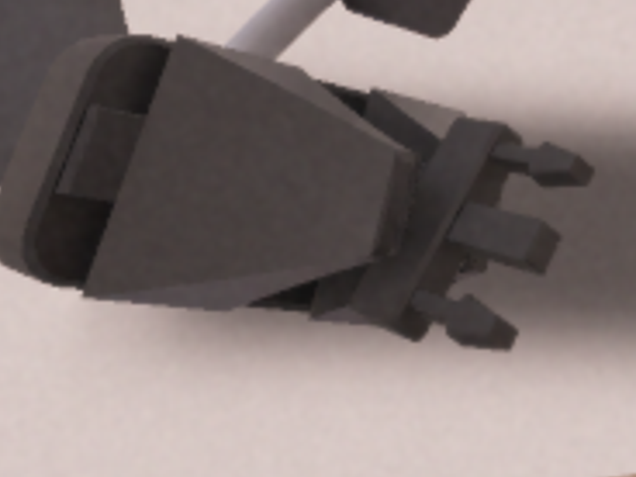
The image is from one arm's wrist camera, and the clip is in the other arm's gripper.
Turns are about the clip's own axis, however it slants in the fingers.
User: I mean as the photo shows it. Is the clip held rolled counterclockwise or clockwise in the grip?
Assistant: Clockwise
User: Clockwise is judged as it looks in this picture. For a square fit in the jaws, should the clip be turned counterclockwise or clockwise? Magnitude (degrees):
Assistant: Counterclockwise, 20°
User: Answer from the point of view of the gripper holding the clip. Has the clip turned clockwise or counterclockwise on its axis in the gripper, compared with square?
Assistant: Counterclockwise
